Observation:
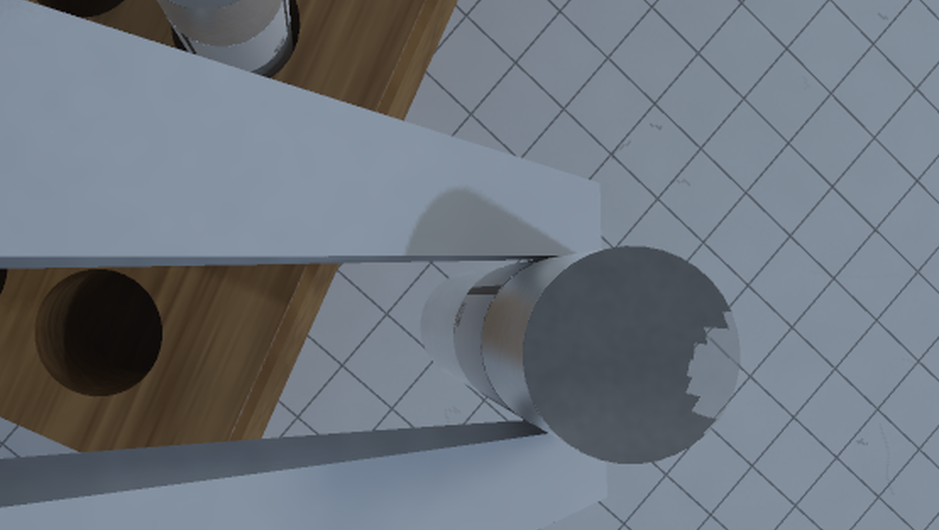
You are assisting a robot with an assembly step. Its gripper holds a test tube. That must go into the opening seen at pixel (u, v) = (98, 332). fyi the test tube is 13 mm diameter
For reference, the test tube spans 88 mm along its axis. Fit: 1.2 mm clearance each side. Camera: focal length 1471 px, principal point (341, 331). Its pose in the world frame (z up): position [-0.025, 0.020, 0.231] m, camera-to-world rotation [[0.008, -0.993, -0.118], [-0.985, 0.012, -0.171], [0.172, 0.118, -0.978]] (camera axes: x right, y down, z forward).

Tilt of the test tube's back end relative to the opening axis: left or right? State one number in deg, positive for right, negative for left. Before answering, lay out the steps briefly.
Tip at (474, 326)
50 mm back along its center line: (537, 337)
If it were straight, that would be at (536, 352)
The difference has a component of 0.4 px right
At about 11.73 px/mm, that's 0.4 / 11.73 = 0.0 mm
Its back end leans asin(0.0 / 50) = 0° that way
=> 0
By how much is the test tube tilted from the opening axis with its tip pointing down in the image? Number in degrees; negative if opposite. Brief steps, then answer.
Tip at (474, 326)
50 mm back along its center line: (537, 337)
If it were straight, that would be at (536, 352)
The difference has a component of 14.9 px up in the image
At about 11.75 px/mm, that's 14.9 / 11.75 = 1.3 mm
Its back end leans asin(1.3 / 50) = 1° that way, so its tip points down in the image
=> 1
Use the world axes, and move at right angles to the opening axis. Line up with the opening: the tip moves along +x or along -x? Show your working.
Move right ≈ -44.9 mm, along [0.01, -0.99, 0.16]
Move down in the image ≈ 0.9 mm, along [-1.00, 0.00, 0.07]
x: -44.9 × 0.01 + 0.9 × -1.0 = -1.3 mm
=> -x
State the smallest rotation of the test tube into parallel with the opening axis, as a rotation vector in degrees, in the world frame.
[0, -1, 0]
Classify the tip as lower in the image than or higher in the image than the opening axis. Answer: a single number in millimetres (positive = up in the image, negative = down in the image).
0.9
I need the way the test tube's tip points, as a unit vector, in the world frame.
[-0.10, -0.16, -0.98]
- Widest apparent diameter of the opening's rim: 128 px
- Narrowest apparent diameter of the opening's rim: 126 px
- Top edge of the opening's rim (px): (97, 268)
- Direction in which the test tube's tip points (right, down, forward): [-0.02, -0.02, 1.00]
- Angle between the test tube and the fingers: 55 deg
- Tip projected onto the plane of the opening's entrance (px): (472, 325)
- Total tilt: 1 deg
